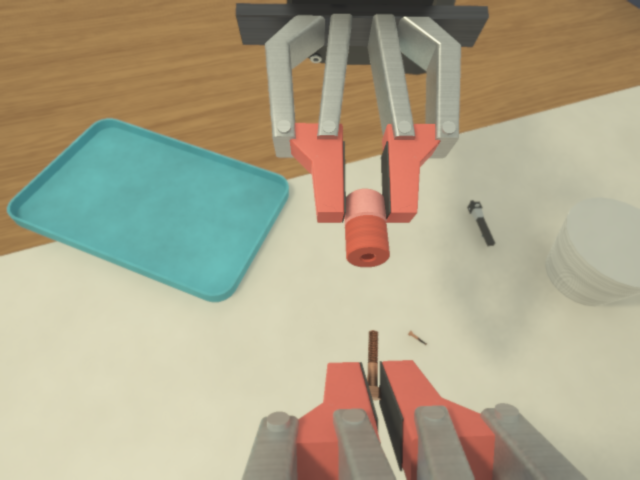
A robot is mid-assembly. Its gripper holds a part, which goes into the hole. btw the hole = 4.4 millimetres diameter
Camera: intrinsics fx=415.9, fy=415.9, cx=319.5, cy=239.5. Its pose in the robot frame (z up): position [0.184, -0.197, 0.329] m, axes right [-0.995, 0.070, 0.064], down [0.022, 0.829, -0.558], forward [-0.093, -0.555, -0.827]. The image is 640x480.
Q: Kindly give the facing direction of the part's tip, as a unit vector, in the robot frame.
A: [-0.16, -0.99, 0.04]

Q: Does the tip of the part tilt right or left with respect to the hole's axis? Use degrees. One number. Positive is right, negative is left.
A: +5

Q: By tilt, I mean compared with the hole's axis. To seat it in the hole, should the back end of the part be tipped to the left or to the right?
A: right

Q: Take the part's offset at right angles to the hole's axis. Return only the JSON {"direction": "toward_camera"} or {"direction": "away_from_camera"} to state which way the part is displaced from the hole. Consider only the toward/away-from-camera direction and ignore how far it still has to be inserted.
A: {"direction": "toward_camera"}

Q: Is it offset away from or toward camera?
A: Toward

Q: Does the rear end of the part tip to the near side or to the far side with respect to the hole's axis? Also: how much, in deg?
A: Near side, 1°

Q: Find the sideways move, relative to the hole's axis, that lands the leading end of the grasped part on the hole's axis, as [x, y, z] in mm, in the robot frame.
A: [-0.4, 0.0, -1.7]

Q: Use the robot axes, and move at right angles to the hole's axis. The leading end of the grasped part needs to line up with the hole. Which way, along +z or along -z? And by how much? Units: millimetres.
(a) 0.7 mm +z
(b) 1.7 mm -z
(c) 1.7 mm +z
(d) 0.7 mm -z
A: b

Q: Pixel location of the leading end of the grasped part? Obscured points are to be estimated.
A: x=373, y=331

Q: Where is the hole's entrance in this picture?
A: x=368, y=257

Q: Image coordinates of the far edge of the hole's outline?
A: x=368, y=261

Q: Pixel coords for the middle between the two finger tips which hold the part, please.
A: x=370, y=383

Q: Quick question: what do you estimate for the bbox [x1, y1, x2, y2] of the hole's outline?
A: [361, 254, 374, 261]

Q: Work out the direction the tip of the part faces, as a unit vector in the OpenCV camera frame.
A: [0.09, -0.84, 0.53]

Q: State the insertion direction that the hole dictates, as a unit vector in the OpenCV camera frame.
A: [-0.01, -0.85, 0.53]

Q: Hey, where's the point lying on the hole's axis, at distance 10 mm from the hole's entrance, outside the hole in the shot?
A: x=370, y=285

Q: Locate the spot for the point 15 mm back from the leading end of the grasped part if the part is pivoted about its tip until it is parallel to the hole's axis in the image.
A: x=377, y=385

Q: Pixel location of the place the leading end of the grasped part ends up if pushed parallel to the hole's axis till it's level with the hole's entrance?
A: x=367, y=255

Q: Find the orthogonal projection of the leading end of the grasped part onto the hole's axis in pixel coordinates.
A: x=373, y=333
